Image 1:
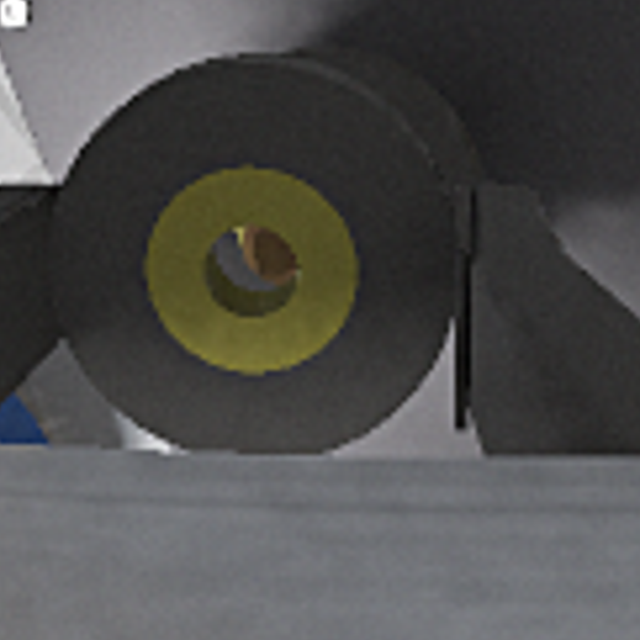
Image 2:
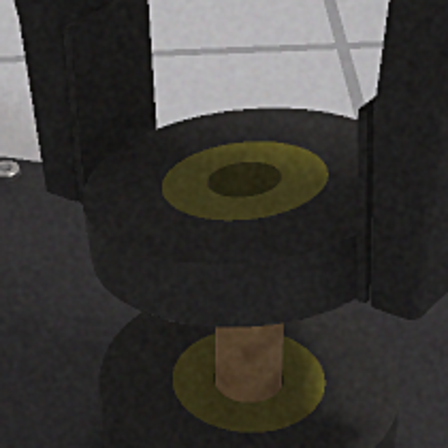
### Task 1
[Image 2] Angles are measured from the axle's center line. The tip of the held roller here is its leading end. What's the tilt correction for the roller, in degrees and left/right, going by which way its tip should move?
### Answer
7° left
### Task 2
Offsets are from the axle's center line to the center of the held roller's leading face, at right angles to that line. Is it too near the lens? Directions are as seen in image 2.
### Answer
Yes
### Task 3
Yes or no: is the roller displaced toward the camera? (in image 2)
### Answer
Yes
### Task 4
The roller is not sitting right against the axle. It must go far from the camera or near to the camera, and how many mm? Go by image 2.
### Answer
Far from the camera, by 1.5 mm.
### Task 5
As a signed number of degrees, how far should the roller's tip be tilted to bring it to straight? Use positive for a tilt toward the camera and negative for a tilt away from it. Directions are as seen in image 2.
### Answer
-7°
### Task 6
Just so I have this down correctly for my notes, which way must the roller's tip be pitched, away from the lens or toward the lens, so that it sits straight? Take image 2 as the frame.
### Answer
Away
